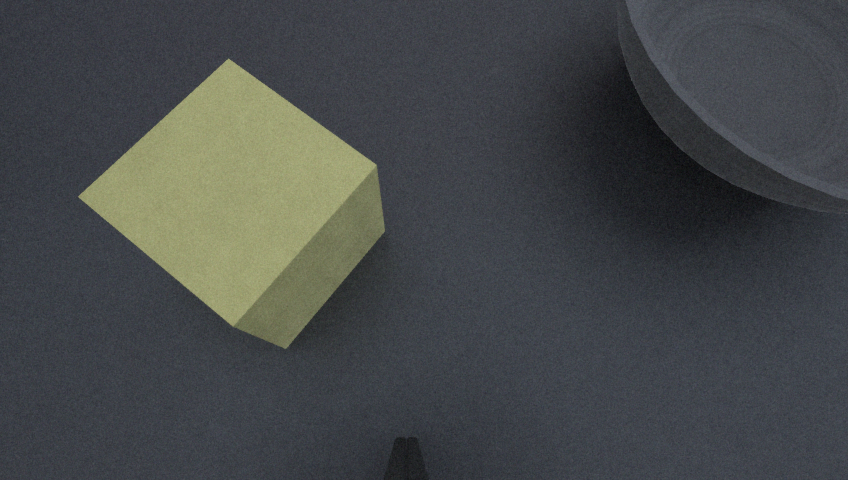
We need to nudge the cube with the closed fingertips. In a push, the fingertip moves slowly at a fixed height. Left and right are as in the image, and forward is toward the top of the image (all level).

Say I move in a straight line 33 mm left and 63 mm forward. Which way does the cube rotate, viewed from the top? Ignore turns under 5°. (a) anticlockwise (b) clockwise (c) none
a

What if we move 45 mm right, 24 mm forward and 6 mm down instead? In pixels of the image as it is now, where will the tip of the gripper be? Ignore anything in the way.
(551, 364)

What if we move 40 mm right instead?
(543, 448)
